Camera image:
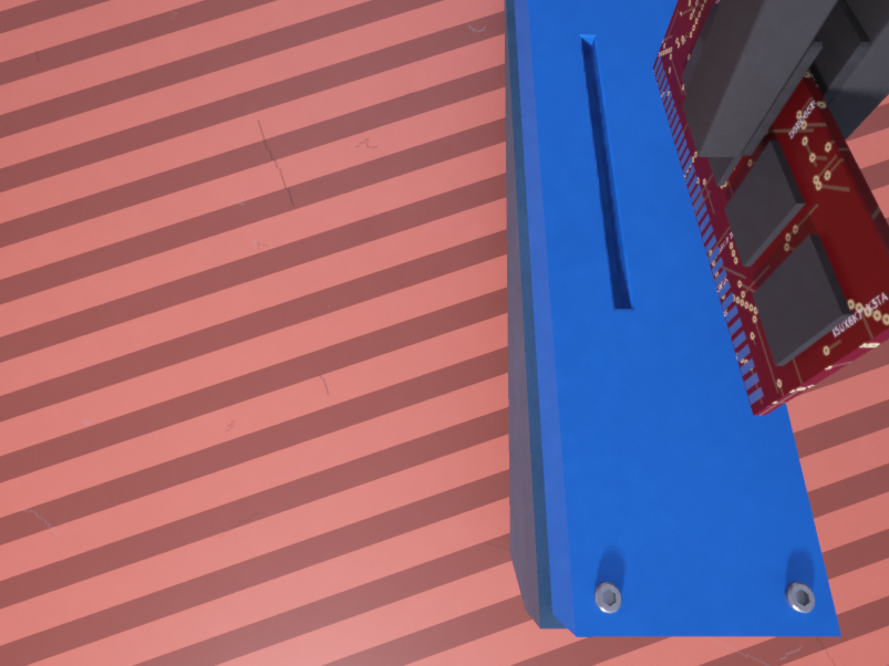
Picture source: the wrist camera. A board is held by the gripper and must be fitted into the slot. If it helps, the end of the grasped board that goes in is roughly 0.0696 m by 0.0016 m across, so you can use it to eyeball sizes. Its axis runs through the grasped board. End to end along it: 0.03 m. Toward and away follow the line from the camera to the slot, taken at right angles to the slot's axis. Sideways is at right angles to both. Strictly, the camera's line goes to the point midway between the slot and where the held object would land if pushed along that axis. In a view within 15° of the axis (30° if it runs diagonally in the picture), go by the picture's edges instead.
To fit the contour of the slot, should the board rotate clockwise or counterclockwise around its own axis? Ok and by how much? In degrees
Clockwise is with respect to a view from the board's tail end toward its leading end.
0°

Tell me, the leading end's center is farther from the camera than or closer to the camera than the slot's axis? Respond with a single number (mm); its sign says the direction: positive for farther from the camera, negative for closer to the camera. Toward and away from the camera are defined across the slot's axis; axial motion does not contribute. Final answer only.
-18.5

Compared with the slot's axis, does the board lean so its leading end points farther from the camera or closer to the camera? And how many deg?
closer, 7°

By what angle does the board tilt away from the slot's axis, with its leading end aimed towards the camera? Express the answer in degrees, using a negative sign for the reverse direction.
7

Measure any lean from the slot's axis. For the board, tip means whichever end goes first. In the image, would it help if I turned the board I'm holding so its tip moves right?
No

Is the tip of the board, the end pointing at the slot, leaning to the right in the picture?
Yes
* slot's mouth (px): (603, 156)
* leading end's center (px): (697, 207)
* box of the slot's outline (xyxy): [581, 36, 632, 307]
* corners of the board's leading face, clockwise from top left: (653, 73), (661, 73), (761, 406), (749, 406)
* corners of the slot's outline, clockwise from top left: (581, 36), (594, 36), (632, 307), (615, 307)
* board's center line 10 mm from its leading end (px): (722, 166)
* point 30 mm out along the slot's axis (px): (648, 54)
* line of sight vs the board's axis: 44°
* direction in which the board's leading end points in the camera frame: [0.00, 0.53, 0.85]
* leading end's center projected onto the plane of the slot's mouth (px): (651, 264)
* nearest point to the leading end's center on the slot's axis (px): (635, 83)
